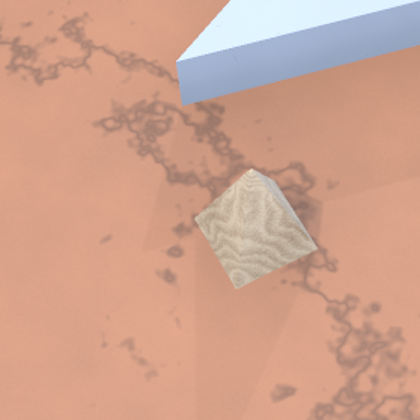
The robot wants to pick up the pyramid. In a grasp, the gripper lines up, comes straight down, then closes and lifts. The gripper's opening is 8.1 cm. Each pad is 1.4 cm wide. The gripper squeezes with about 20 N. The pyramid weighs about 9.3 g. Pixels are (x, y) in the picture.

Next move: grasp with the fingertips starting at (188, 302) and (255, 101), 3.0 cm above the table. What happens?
It slips out as the fingers close.
